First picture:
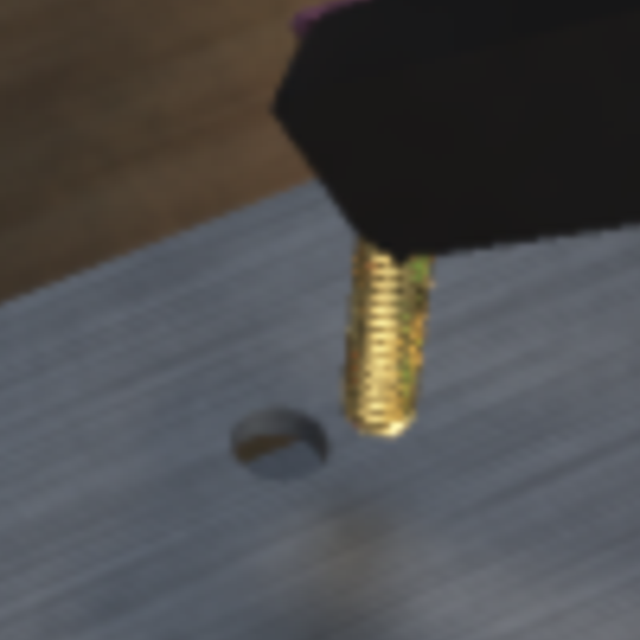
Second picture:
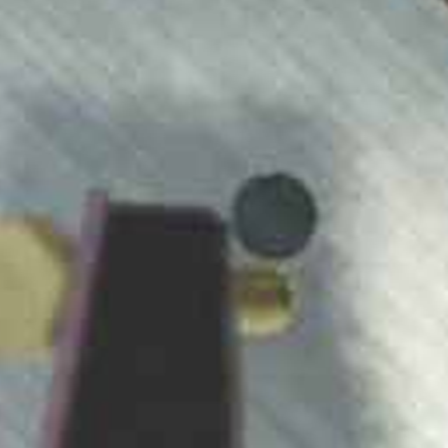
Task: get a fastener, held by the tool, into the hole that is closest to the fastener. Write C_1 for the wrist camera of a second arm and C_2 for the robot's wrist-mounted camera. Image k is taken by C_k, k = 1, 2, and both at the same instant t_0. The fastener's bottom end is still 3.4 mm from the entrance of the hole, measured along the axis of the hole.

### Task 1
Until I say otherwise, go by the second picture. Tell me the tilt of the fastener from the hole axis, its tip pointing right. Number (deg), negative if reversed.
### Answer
11
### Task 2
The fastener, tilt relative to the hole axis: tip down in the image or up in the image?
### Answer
down
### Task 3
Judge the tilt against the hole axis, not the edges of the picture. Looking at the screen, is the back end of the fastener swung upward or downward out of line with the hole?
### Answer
upward
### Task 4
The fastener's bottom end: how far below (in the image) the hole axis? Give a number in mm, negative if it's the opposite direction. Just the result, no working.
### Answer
3.5
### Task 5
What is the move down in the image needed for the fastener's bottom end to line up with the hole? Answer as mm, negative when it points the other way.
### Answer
-3.5
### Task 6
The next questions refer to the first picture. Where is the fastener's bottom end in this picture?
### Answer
(378, 405)
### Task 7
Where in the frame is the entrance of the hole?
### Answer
(279, 444)
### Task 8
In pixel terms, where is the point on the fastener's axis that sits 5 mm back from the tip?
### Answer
(385, 335)
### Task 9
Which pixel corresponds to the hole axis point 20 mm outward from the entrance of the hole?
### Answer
(336, 72)
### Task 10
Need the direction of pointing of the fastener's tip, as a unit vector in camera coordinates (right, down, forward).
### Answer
[0.08, 0.49, 0.87]
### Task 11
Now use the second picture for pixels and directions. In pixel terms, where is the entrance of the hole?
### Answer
(273, 216)
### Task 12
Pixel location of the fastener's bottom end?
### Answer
(264, 298)
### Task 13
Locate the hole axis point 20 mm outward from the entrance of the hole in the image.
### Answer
(199, 208)
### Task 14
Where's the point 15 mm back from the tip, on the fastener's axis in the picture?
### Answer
(134, 292)
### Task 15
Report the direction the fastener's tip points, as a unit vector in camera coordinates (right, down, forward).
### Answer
[0.31, -0.03, 0.95]
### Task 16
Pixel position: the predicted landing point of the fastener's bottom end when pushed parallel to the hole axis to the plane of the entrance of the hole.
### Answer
(275, 297)
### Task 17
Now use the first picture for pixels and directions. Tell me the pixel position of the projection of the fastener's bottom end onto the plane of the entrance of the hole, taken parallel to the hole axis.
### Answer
(368, 463)
